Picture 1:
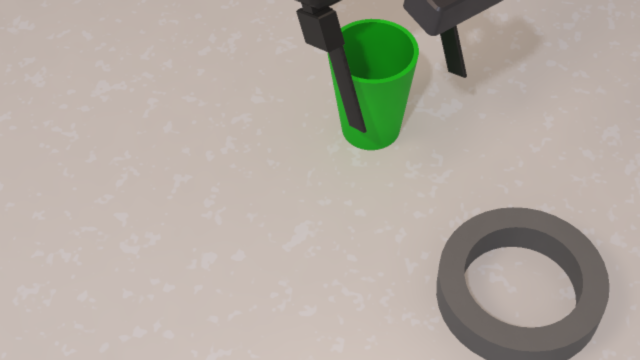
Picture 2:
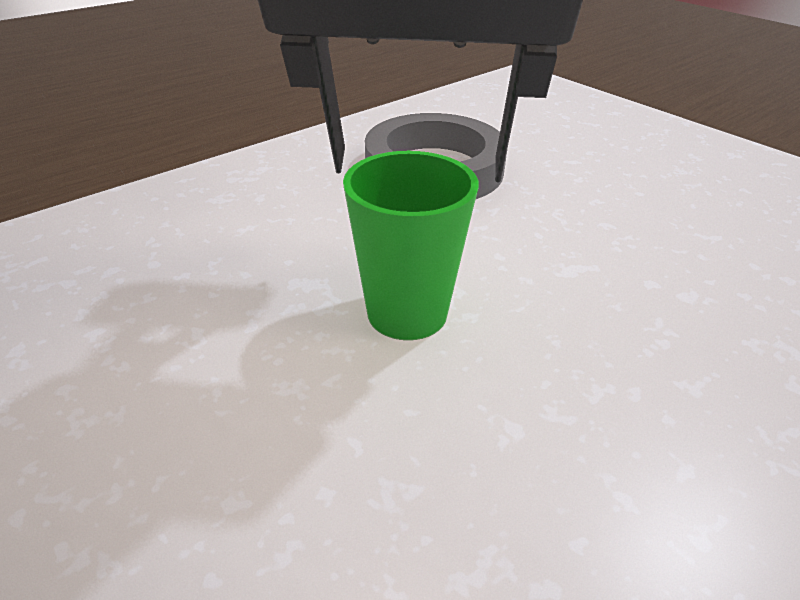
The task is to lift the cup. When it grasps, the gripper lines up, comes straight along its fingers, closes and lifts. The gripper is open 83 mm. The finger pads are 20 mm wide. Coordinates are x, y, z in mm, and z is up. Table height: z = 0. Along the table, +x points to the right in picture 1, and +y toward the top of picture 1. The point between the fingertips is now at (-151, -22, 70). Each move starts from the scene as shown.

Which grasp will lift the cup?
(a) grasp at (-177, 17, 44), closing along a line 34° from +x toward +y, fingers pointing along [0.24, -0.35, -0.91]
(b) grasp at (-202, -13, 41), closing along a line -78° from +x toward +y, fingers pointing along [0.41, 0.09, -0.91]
(a)

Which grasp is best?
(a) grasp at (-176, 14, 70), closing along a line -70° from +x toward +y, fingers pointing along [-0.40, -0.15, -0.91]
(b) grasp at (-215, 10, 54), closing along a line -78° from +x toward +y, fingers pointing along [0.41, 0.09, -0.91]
(a)

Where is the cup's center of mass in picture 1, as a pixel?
(371, 92)

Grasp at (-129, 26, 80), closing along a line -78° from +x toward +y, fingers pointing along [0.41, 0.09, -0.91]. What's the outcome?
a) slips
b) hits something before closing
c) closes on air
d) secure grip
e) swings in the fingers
c

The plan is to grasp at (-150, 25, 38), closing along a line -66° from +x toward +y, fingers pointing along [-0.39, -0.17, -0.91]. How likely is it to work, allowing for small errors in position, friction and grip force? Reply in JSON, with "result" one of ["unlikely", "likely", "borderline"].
{"result": "unlikely"}

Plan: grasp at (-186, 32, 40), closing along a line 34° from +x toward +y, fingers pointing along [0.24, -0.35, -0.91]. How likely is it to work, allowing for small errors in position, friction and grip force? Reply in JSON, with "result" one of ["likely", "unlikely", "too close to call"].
{"result": "too close to call"}

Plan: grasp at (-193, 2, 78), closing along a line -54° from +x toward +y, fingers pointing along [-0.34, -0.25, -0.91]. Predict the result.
It's held firmly, and lifts cleanly.

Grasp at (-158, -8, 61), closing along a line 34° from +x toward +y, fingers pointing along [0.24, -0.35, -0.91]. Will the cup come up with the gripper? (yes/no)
yes

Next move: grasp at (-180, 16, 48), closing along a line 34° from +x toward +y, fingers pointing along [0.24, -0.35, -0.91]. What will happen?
It's held firmly, and lifts cleanly.

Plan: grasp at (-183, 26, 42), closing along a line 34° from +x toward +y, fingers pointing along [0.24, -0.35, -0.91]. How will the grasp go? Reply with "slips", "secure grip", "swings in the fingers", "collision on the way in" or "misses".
secure grip

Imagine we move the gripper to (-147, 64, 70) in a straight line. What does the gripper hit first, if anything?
The cup
